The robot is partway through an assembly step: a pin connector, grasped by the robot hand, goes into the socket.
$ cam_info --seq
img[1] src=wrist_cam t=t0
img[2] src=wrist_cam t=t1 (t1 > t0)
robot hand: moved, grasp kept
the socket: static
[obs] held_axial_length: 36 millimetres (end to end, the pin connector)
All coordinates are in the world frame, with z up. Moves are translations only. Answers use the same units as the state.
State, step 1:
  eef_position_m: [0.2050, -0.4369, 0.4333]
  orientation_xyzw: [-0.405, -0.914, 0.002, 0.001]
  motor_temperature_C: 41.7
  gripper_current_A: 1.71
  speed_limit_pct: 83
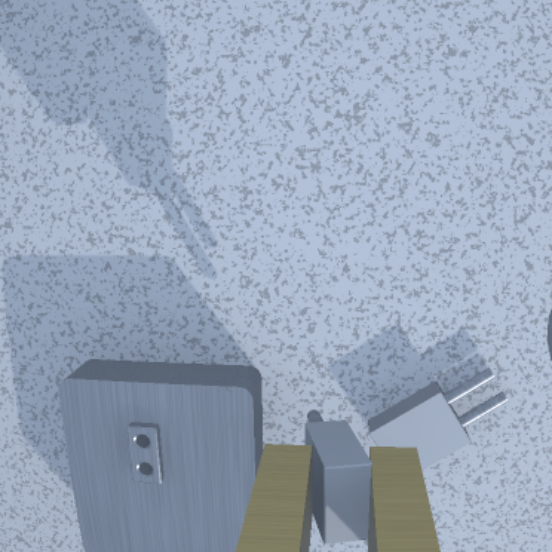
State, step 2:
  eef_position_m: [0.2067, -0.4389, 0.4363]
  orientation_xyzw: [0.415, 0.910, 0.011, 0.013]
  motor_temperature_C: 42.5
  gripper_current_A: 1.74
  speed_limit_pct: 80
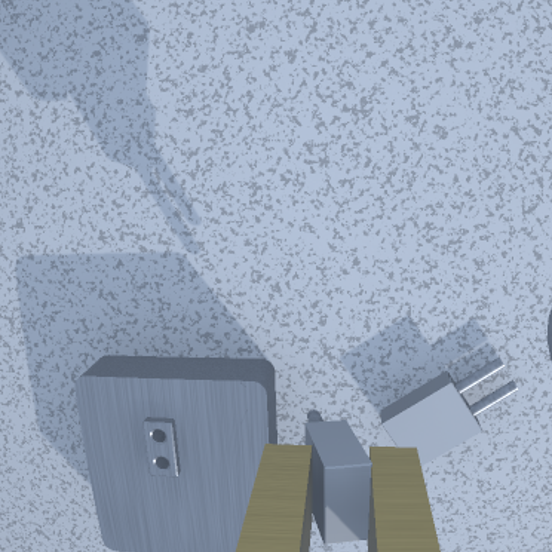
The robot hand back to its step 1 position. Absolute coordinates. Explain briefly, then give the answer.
Now at [0.2067, -0.4389, 0.4363]
Move by [-0.0017, 0.0020, -0.0030]
x: 0.2067 - 0.0017 = 0.2050
y: -0.4389 + 0.0020 = -0.4369
z: 0.4363 - 0.0030 = 0.4333
=> [0.2050, -0.4369, 0.4333]

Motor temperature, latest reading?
42.5 C
